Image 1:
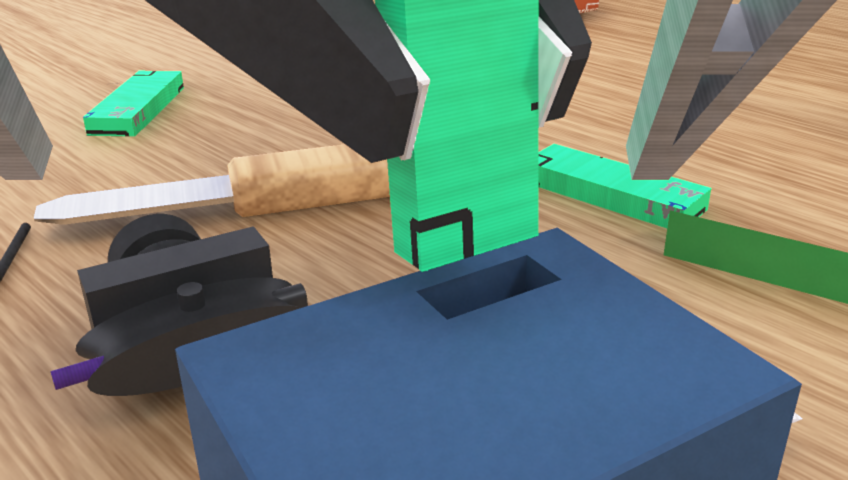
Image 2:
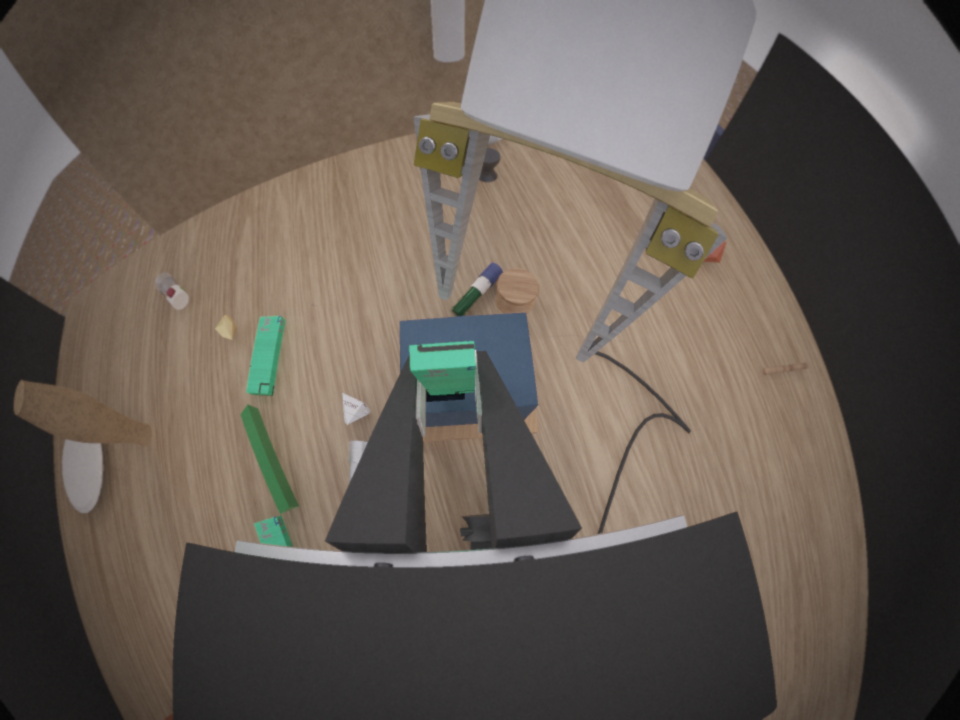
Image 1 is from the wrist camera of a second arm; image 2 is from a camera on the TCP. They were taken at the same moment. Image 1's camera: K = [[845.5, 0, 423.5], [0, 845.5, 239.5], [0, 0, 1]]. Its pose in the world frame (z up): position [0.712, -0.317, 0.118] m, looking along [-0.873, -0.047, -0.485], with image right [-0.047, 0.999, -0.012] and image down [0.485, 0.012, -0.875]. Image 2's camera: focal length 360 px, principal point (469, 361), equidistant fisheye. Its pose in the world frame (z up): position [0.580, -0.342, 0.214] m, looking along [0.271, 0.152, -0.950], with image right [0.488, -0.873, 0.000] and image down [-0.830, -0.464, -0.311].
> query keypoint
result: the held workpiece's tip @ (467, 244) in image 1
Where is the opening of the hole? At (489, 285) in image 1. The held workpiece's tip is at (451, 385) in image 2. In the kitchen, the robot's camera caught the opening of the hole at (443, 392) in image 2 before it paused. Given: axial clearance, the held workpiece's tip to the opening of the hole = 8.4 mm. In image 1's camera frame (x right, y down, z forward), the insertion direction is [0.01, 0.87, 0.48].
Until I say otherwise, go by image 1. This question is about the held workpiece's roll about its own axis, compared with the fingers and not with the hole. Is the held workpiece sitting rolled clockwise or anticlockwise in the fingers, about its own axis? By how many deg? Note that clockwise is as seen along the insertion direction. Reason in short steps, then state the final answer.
Across its bottom, its midline runs from (407, 262) to (522, 227)
Square in the fingers, that would run from (407, 262) to (522, 227)
So it's rolled about 0°
Final answer: 0 degrees

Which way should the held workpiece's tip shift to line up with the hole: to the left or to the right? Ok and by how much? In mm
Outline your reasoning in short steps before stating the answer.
Bottom at (467, 244), hole at (489, 285)
Gap along the axis ≈ 8.4 mm
Pushed straight in, it lands at (466, 296)
Its miss has a component of 22.8 px to the left
Scale that way ≈ 6.98 px/mm
Offset = 22.8 / 6.98 = 3.3 mm
Final answer: 3.3 mm right

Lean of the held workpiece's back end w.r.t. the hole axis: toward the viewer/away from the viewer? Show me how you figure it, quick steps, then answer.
If it were straight, the held workpiece would be seen about 61° from end-on
It's seen about 66° from end-on
Its back end leans 66 - 61 = 5° away from the viewer, so its bottom points toward the viewer
Final answer: away

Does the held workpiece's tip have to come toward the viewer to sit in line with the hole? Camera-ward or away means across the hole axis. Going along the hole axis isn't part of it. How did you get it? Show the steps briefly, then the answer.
Image 1: bottom at (467, 244), hole at (489, 285)
Image 2: bottom at (451, 385), hole at (443, 392)
Let g be the gap along the axis, d the offset away from image 1's camera, and s the offset to the right in image 1
s ≈ -3.3 mm
In image 1 it looks 5.5 mm out along the axis: 0.85 g + 0.53 d + 0.01 s = 5.5
In image 2 it looks 1.6 mm out along the axis: 0.24 g - 0.64 d + 0.73 s = 1.6
Solving: g = 8.4 mm, d = -3.1 mm
Final answer: no

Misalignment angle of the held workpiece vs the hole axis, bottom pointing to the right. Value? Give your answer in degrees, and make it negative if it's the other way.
+3

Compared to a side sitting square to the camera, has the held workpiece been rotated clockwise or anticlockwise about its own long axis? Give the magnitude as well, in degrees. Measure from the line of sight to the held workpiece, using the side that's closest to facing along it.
32 degrees anticlockwise
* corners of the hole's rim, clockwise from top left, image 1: (415, 291), (527, 254), (561, 279), (447, 319)
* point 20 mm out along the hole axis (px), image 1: (493, 158)
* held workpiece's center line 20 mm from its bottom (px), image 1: (461, 102)
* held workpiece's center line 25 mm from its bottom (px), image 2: (448, 375)
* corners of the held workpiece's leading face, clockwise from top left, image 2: (430, 378), (472, 375), (473, 392), (430, 395)
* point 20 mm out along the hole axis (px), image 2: (439, 380)
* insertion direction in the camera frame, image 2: [0.00, 0.31, 0.95]
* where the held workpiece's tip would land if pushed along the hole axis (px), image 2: (452, 389)

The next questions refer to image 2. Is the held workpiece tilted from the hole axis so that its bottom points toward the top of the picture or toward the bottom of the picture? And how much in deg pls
6 degrees up
